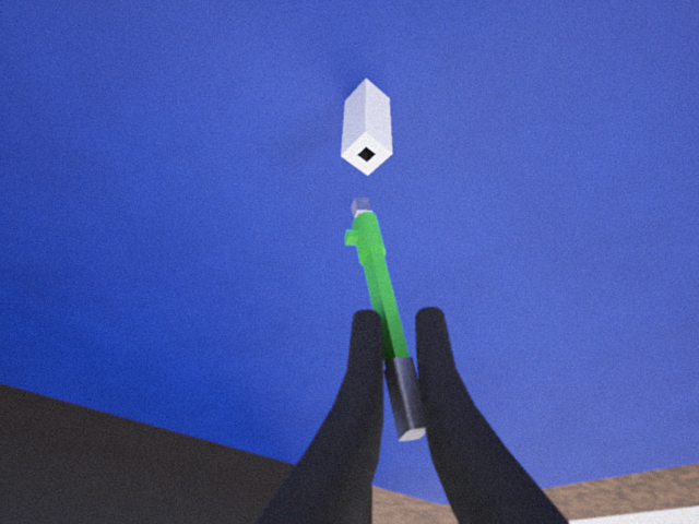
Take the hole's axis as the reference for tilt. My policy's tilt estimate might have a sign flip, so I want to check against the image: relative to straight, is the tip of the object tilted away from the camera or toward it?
The tip is tilted toward the camera.
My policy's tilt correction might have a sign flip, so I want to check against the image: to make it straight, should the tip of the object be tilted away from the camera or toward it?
The tip should be tilted away from the camera.
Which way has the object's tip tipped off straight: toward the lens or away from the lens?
Toward the lens, by 4.4°.
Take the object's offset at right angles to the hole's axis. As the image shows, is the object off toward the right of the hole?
No
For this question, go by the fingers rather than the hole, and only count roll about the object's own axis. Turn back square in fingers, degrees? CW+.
-18.9°
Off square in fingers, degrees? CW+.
+18.9°
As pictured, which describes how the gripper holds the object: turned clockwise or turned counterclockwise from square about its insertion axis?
It's held turned clockwise from square.
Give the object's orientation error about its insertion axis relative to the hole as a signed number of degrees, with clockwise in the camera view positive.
-28.5°
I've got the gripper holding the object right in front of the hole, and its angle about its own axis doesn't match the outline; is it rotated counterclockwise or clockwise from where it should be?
It's rotated 28.5° counterclockwise from where it should be.
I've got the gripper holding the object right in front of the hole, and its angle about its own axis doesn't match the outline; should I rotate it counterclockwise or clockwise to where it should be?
Rotate it 28.5° clockwise.
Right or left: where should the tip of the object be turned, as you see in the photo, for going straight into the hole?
right
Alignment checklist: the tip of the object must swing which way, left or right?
right
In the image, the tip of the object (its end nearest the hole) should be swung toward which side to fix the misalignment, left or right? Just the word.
right
